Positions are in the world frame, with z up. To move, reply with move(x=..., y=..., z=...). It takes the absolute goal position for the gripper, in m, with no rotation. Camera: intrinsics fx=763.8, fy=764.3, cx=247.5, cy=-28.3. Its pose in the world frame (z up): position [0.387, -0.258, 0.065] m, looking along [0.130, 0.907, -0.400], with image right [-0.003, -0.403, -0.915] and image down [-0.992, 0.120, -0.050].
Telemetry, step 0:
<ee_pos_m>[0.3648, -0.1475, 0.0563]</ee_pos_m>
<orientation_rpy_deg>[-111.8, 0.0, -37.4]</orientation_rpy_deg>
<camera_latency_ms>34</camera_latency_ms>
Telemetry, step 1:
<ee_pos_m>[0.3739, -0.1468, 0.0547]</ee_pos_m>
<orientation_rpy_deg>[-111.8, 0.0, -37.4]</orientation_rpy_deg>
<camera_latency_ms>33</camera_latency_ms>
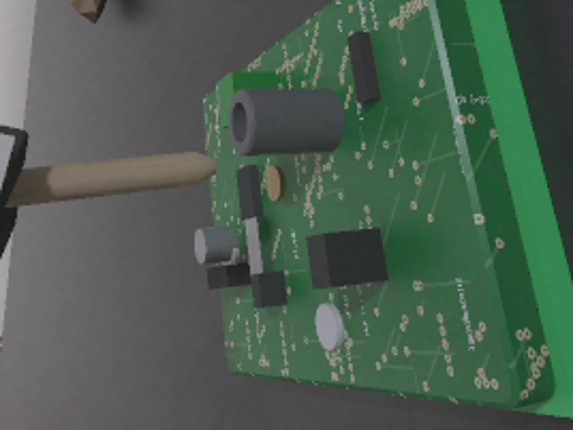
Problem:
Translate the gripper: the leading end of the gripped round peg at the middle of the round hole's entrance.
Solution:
move(x=0.3803, y=-0.1497, z=0.0519)

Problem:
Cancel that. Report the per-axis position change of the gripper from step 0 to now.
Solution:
[0.0091, 0.0007, -0.0016]
